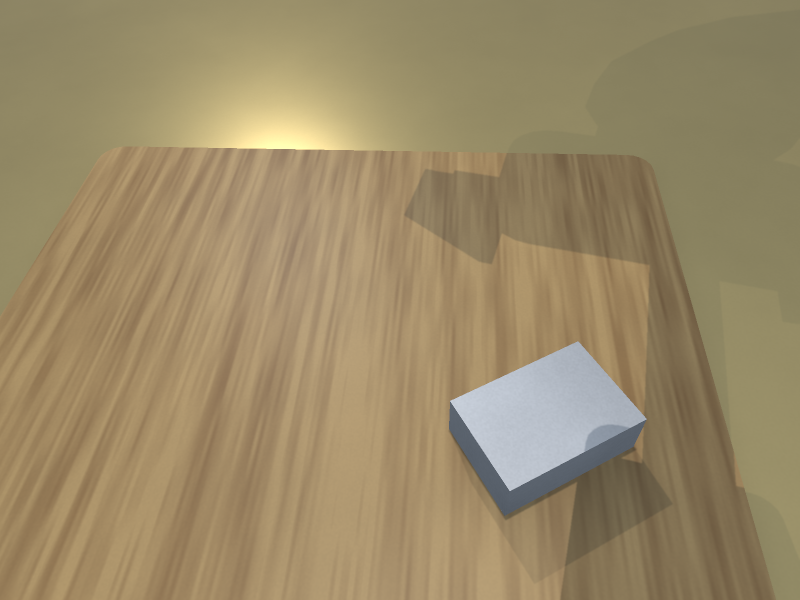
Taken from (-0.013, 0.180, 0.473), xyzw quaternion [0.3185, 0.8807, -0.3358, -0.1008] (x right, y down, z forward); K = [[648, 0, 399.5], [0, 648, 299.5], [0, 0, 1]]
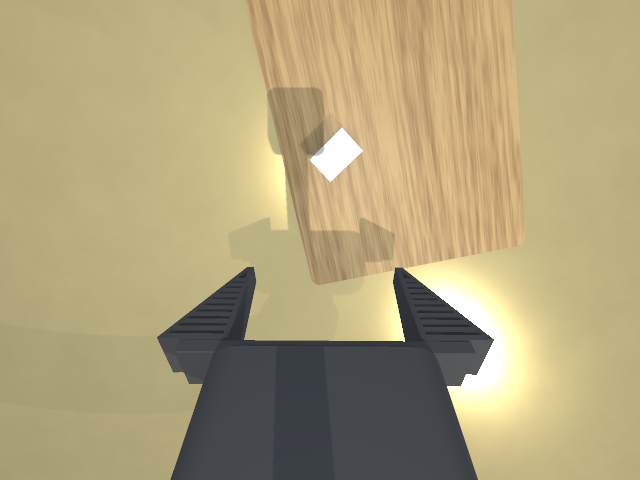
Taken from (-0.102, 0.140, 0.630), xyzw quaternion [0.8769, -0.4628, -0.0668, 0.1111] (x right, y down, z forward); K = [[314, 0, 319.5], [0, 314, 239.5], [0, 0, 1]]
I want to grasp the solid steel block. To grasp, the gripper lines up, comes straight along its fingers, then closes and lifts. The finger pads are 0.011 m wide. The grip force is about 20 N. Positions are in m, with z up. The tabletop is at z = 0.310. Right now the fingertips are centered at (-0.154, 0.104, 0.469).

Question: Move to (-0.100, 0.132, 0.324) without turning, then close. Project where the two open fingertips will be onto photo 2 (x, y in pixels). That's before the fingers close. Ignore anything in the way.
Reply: (292, 159) and (372, 159)

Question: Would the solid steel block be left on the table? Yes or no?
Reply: Yes

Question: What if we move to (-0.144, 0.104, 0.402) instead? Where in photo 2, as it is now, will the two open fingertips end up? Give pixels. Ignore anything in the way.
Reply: (280, 232) and (382, 232)

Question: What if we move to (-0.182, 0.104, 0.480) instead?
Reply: (222, 323) and (365, 324)

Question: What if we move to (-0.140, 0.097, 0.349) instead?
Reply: (297, 219) and (381, 220)

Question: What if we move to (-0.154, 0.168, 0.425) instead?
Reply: (186, 198) and (302, 198)
